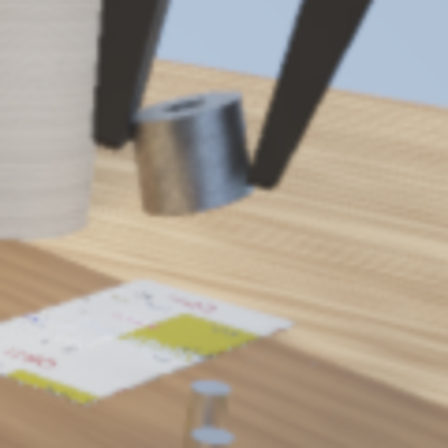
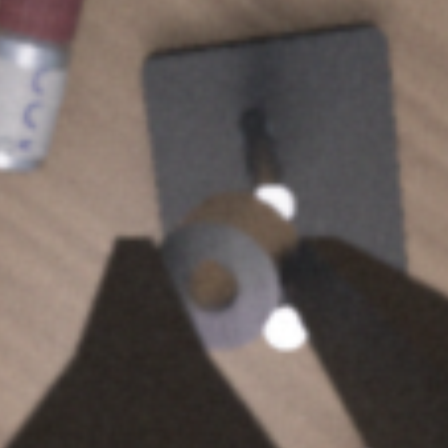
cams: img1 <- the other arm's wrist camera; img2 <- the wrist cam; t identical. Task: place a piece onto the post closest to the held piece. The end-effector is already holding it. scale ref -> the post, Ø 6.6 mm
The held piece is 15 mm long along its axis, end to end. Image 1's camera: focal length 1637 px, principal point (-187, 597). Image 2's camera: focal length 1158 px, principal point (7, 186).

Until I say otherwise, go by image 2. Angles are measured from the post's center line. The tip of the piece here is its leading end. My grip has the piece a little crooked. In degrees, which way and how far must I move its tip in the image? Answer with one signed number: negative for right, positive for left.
16°
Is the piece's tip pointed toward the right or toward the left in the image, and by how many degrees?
Toward the right, 16°
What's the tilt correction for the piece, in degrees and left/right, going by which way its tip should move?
16° left
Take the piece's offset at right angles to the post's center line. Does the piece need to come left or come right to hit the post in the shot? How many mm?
Right, 6.1 mm
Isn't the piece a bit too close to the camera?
Yes
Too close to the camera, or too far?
Too close.
